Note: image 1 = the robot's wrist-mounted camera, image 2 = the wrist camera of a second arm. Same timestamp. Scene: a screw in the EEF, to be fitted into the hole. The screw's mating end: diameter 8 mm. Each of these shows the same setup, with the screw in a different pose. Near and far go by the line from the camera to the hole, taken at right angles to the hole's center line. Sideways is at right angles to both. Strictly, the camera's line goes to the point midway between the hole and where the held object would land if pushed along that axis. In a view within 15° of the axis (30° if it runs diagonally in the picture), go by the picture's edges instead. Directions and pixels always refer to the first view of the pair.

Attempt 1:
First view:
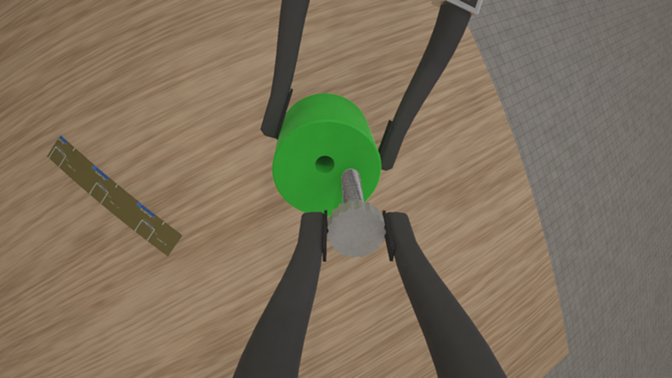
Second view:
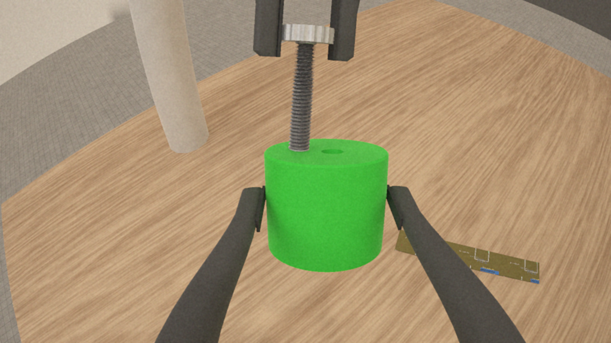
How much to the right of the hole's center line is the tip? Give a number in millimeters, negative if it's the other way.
10.1

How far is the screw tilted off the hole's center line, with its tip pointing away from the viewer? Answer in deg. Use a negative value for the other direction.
5

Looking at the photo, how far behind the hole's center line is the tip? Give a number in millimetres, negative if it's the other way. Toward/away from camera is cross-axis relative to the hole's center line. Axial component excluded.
7.2
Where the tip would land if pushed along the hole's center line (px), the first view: (350, 176)

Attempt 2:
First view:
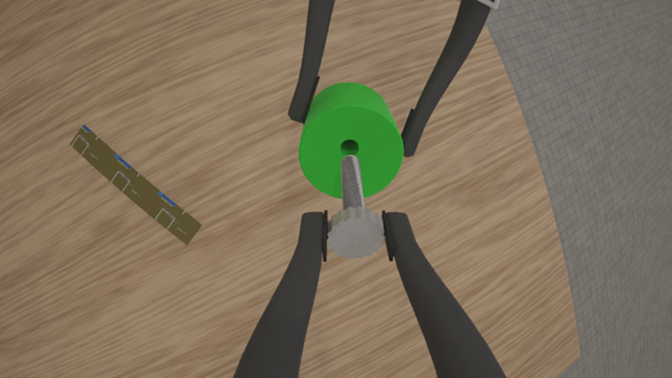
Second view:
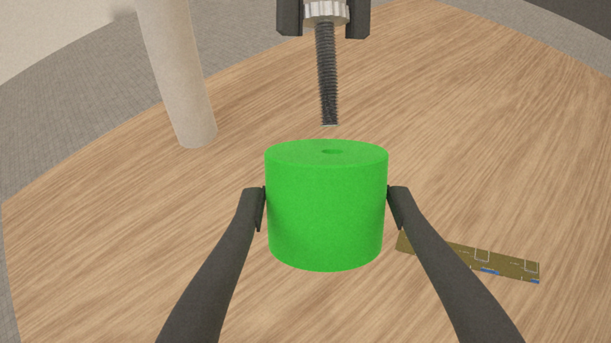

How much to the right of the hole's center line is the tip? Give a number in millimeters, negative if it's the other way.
-0.4

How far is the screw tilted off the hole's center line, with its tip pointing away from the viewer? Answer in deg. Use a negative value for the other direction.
-8

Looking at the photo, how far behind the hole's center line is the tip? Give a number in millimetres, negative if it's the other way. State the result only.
2.6
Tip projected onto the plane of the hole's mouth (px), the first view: (349, 153)

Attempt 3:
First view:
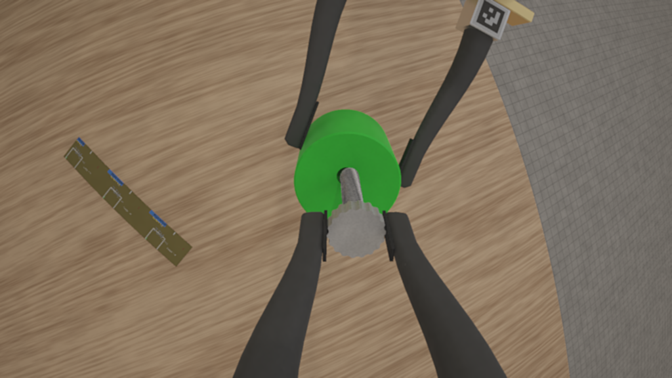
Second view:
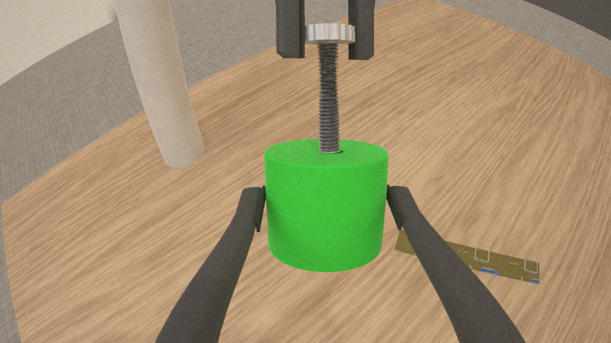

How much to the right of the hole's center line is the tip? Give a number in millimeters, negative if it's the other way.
1.4

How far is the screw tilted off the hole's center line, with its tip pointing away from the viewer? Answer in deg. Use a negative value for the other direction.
-1

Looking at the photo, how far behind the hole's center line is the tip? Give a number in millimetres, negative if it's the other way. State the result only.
-0.2
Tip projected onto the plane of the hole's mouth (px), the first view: (349, 175)

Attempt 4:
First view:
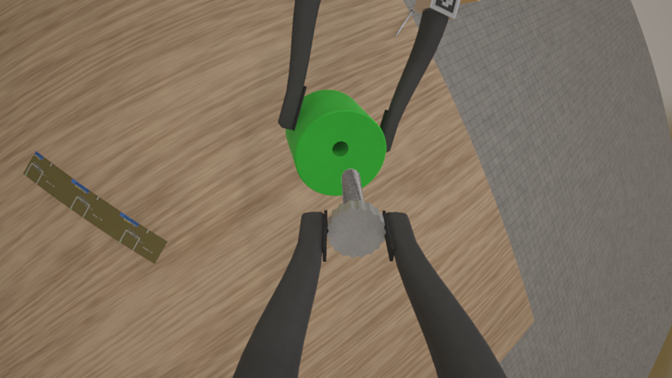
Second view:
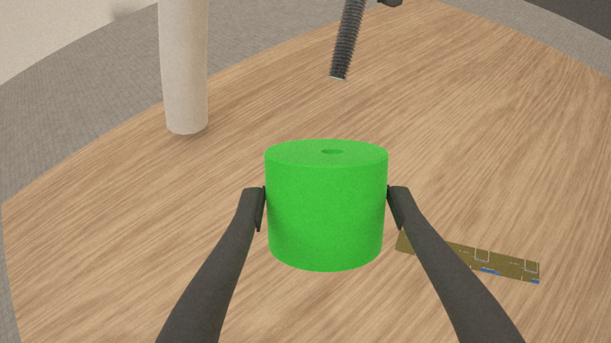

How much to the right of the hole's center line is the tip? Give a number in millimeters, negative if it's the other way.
-2.5

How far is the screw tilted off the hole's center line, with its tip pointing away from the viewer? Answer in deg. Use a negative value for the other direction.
10

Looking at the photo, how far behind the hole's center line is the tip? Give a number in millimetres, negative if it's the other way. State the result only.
0.2
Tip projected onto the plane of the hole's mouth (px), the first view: (336, 152)
